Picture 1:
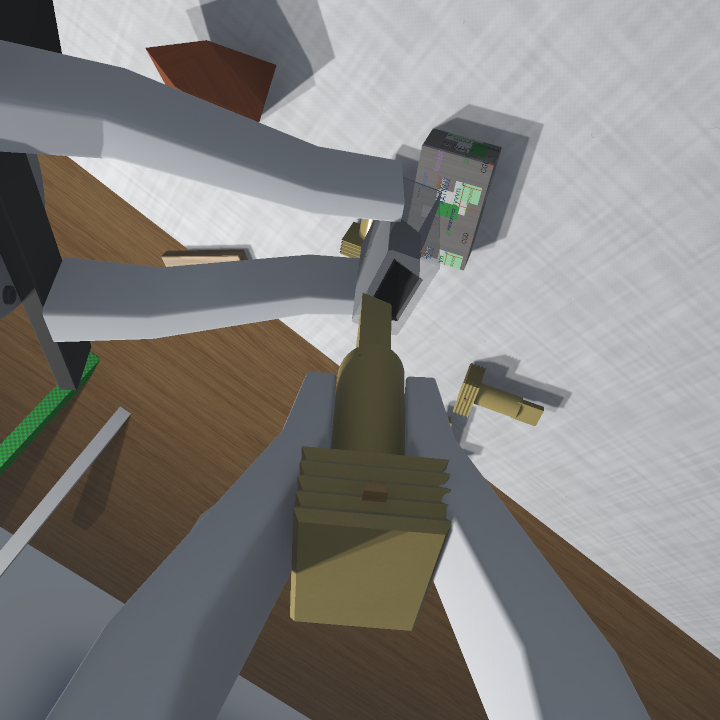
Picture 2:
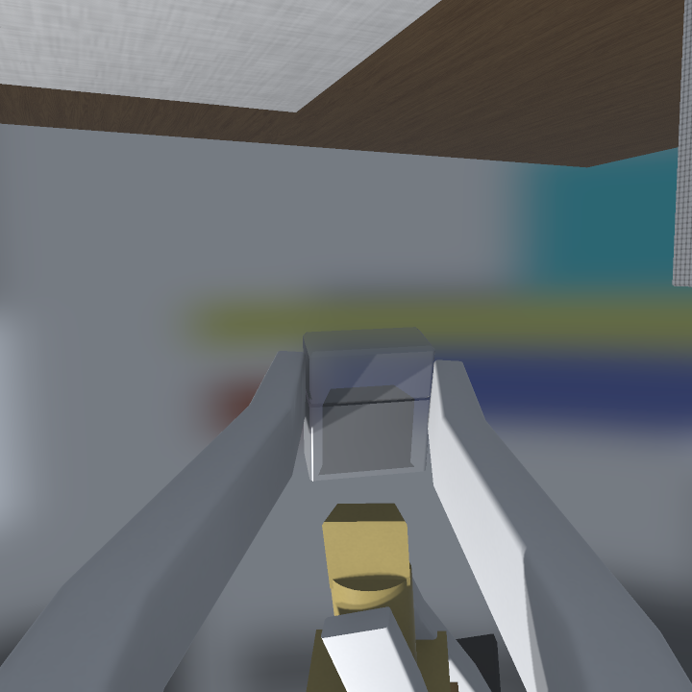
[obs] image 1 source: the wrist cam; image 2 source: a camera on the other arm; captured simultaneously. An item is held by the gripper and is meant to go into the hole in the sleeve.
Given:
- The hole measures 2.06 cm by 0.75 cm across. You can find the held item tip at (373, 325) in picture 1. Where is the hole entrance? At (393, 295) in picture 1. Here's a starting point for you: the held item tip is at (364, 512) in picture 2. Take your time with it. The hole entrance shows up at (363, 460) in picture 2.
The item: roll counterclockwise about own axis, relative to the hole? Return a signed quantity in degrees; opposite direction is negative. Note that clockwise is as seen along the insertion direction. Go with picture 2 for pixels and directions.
15
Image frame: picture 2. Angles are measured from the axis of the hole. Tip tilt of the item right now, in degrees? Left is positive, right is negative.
+6°
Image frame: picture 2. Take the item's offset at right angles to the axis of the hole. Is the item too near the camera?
Yes
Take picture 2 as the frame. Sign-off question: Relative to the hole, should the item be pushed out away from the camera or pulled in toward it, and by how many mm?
Out away from the camera, 4 mm
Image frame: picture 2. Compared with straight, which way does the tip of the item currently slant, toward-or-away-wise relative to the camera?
Toward the camera
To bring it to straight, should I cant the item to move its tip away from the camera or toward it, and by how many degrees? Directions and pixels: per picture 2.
Tip away from the camera, 2°
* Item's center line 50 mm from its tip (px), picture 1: (364, 508)
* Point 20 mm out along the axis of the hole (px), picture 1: (388, 356)
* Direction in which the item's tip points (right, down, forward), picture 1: [0.04, -0.70, 0.71]
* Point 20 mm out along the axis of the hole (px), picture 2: (361, 529)
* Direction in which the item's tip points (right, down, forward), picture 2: [-0.09, -0.91, -0.40]
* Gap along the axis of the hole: 12 mm
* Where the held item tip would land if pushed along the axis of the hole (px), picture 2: (366, 470)
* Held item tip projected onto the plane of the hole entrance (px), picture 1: (376, 291)
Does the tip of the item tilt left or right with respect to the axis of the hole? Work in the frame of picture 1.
Left
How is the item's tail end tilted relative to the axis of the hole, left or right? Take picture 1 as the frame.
Right
